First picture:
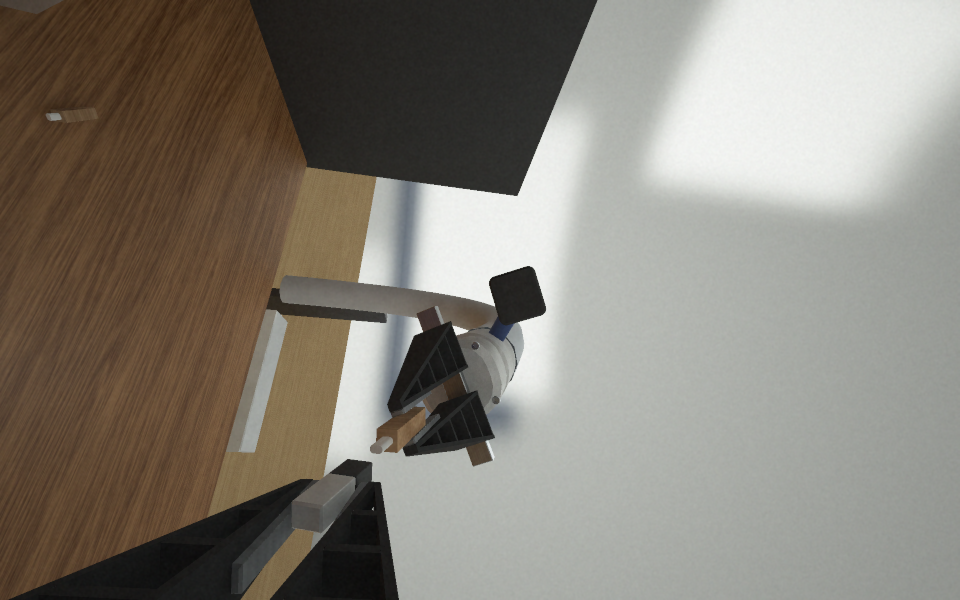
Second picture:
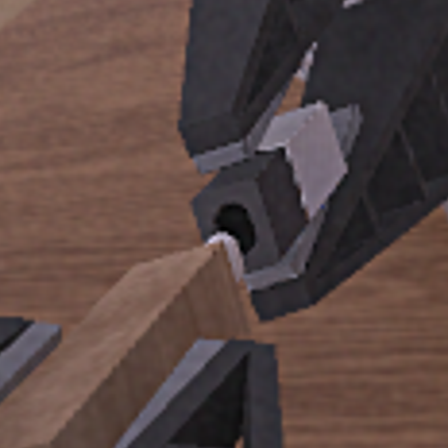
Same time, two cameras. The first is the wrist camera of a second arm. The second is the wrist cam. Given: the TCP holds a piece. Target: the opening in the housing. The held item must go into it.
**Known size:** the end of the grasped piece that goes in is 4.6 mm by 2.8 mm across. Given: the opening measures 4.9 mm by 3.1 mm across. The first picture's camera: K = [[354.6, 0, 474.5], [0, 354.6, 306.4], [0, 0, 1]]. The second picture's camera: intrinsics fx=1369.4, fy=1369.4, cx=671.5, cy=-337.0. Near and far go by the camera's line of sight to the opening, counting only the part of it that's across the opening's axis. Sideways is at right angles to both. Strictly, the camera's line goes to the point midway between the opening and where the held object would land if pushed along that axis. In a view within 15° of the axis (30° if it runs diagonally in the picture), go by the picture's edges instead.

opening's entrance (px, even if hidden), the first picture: [359, 471]
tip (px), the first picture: [376, 449]
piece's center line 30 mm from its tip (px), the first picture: [410, 420]
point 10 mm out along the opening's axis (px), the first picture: [374, 457]
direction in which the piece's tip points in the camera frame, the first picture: [-0.20, -0.01, -0.98]
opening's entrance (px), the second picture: [235, 230]
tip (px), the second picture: [226, 259]
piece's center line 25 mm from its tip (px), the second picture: [97, 414]
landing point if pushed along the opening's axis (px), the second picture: [262, 215]
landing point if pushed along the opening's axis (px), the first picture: [361, 462]

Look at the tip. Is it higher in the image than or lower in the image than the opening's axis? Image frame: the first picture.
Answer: higher

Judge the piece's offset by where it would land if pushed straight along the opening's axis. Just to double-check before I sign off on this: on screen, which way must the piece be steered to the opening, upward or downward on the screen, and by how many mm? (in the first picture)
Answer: Downward, 2 mm

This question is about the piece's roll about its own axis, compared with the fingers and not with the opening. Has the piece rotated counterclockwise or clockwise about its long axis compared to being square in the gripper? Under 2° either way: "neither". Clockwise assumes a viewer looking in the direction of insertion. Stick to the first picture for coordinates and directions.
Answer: counterclockwise

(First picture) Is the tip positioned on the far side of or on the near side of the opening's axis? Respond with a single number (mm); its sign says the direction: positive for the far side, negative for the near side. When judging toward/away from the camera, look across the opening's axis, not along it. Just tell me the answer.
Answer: -2

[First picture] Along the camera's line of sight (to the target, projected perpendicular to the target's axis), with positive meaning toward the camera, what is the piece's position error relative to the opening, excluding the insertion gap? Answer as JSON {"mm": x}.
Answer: {"mm": 2}

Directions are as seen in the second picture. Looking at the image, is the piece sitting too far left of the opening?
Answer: No

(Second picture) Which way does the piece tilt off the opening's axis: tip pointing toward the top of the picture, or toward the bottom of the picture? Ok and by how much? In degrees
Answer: 0.0°

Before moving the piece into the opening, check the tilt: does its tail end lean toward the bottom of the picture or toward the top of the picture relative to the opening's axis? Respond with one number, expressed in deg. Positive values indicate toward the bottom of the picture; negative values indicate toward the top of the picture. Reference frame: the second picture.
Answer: 0.0
